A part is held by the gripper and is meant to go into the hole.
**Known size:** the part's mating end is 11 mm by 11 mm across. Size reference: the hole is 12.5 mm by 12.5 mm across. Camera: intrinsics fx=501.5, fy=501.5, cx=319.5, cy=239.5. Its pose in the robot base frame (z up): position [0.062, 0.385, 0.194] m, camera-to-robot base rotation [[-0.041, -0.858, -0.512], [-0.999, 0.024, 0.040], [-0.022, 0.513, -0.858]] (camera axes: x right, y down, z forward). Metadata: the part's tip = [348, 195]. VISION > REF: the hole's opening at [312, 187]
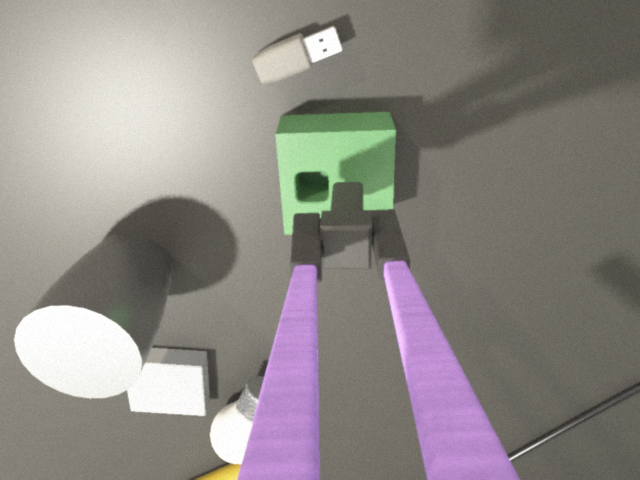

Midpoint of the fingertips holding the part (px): [344, 220]
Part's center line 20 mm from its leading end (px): [347, 222]
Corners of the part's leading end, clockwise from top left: [332, 182], [363, 181], [363, 209], [333, 209]
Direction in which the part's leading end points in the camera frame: [0.06, -0.51, 0.86]
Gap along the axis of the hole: 0.79 cm
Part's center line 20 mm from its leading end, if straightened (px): [349, 222]
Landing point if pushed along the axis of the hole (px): [347, 186]
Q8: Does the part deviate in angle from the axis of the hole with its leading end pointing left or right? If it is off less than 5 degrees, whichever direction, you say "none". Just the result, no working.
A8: none
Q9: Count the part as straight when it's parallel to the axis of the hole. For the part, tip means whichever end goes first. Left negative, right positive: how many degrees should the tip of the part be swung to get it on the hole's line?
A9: -2.4°
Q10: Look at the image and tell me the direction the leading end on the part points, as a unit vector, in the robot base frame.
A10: [0.00, -0.04, -1.00]
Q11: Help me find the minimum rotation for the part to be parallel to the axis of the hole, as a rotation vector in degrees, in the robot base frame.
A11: [2, 0, 0]
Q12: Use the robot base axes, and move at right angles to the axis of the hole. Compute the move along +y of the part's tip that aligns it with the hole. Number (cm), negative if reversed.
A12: 1.32
